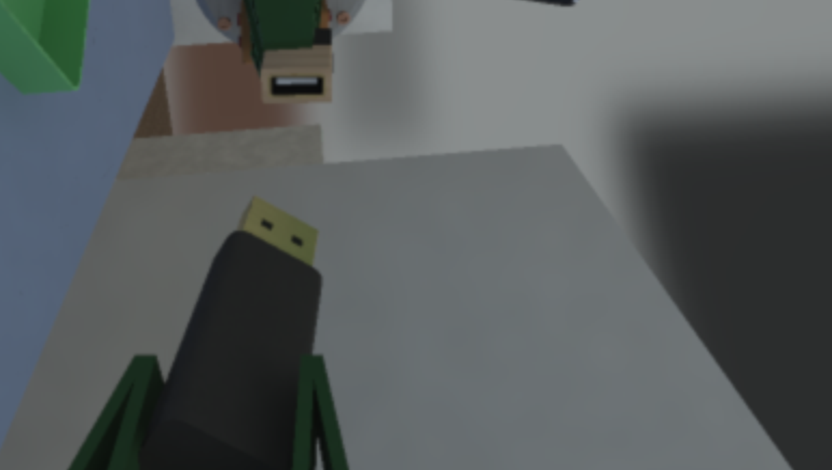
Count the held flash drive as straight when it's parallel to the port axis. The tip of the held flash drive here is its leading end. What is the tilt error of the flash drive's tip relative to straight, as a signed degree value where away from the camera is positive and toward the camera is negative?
+5°
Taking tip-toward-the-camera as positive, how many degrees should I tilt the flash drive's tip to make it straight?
5 degrees
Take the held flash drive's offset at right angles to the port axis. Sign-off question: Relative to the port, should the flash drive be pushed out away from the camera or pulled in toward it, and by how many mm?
Out away from the camera, 6.0 mm
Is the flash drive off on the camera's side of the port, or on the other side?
the camera's side
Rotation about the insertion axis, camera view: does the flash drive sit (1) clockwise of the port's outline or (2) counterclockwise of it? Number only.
1
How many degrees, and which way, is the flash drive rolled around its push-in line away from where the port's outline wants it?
31° clockwise.
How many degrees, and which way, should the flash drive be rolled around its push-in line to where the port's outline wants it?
31° counterclockwise.
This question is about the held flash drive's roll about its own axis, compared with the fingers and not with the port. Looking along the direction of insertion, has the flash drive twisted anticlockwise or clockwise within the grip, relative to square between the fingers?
clockwise
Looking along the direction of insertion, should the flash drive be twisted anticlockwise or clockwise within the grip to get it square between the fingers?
anticlockwise
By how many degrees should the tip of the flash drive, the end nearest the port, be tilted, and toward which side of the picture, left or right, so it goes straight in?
5° to the left
